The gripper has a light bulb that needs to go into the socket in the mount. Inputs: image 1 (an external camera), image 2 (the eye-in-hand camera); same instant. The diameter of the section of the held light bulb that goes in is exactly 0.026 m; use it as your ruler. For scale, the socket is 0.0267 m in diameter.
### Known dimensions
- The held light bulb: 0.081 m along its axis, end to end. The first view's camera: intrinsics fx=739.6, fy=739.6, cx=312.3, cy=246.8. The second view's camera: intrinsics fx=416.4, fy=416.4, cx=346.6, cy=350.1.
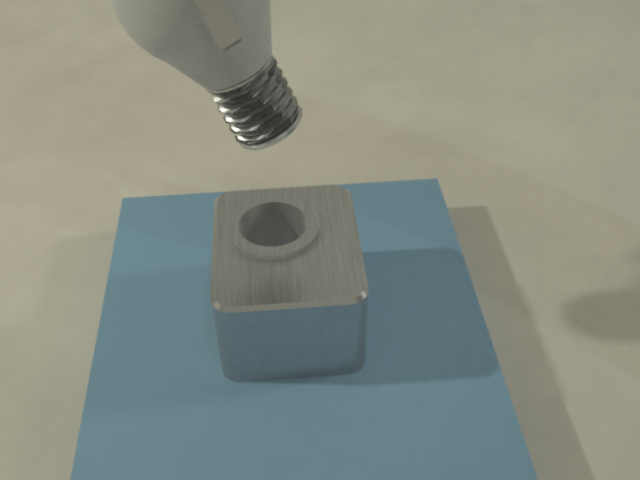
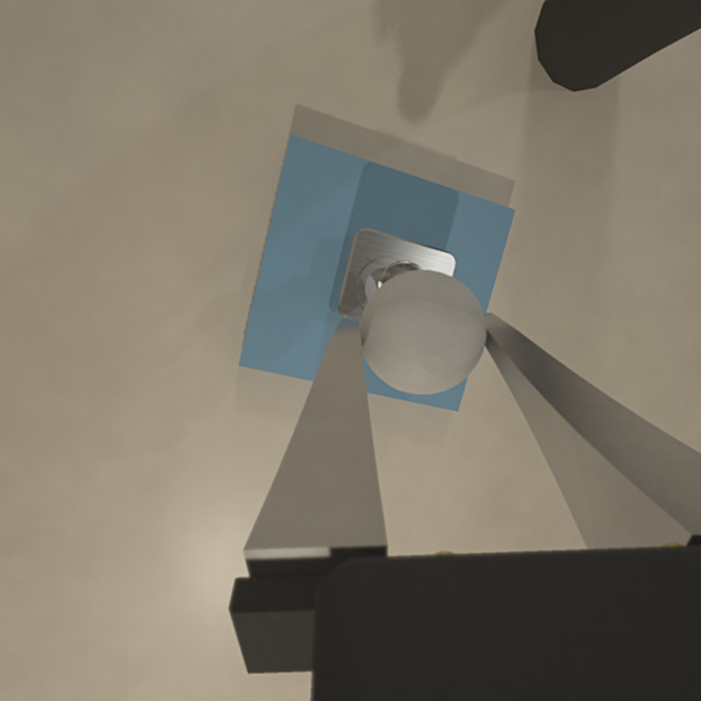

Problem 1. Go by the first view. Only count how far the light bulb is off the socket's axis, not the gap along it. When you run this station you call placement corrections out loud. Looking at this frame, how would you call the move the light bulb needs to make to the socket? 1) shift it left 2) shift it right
1

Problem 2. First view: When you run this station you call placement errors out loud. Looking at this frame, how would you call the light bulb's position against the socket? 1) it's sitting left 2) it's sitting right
2

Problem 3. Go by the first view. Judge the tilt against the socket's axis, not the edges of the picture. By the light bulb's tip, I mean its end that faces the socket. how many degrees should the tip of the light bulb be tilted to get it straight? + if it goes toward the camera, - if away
-4°

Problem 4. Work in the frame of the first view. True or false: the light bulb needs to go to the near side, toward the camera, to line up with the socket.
True

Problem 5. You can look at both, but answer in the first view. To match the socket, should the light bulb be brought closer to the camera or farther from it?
Closer

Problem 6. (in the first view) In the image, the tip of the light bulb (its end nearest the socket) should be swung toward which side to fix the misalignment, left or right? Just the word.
left

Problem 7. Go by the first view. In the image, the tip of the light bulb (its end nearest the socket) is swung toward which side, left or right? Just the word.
right

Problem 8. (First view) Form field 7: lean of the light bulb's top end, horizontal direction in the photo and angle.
Left, 23°
